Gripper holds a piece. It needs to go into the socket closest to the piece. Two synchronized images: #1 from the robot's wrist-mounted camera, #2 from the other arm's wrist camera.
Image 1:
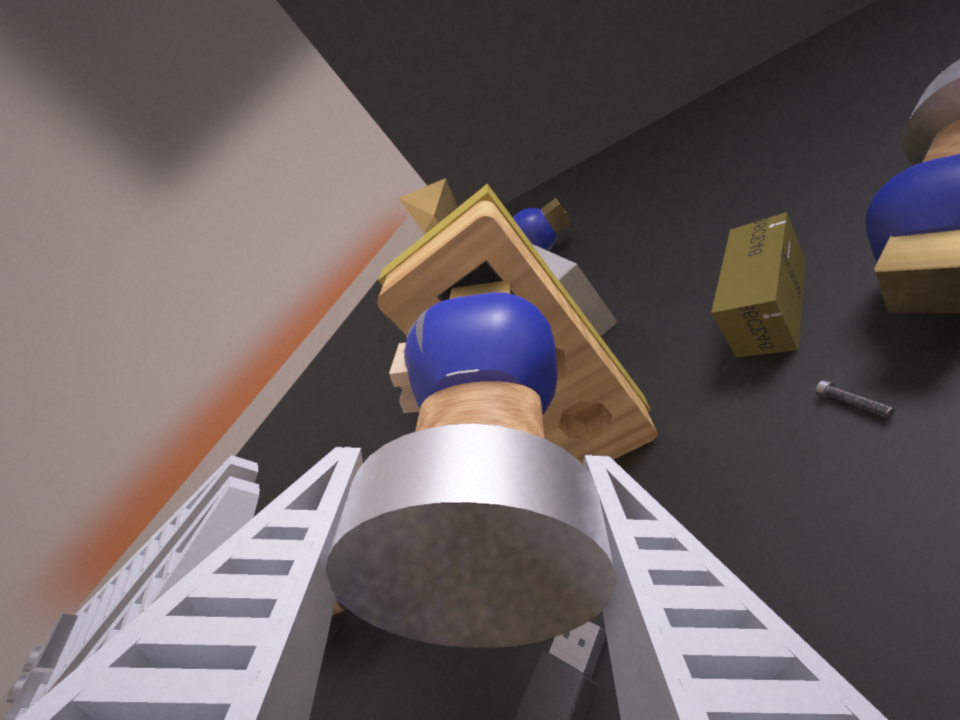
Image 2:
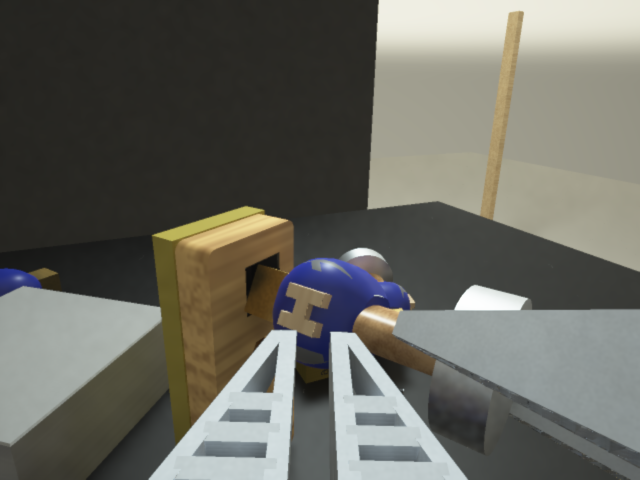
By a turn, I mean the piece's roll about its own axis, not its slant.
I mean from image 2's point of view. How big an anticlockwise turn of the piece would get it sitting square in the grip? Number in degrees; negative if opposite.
-13
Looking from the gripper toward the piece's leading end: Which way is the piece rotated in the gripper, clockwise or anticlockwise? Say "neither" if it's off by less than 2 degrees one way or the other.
anticlockwise
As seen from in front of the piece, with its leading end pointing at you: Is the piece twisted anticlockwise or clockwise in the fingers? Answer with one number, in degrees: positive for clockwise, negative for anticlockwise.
13
